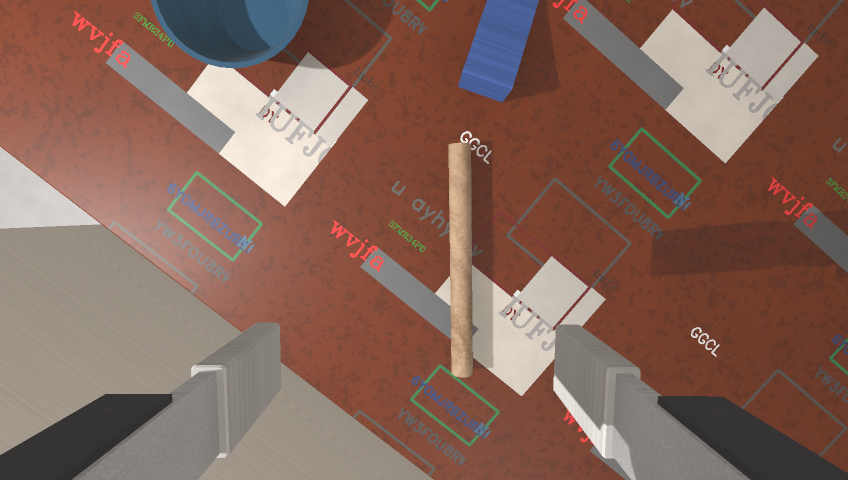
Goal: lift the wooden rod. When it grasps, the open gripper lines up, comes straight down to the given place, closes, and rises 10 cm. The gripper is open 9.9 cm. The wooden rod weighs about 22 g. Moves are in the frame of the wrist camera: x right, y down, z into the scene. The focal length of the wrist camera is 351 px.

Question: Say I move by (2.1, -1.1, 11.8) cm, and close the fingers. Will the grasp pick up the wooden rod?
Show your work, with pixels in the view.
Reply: Open fingertips: (379, 284) and (521, 285)
Their height above the table: 2.8 cm
Way in: clear.
Between the pads: nothing. They close 1.1 cm short of it.
Answer: No.

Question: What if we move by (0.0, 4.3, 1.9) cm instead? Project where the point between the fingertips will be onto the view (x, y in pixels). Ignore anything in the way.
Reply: (418, 443)

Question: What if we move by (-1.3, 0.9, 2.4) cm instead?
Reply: (388, 359)

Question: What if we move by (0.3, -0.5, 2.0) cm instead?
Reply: (426, 329)

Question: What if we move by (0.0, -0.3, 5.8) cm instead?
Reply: (419, 314)
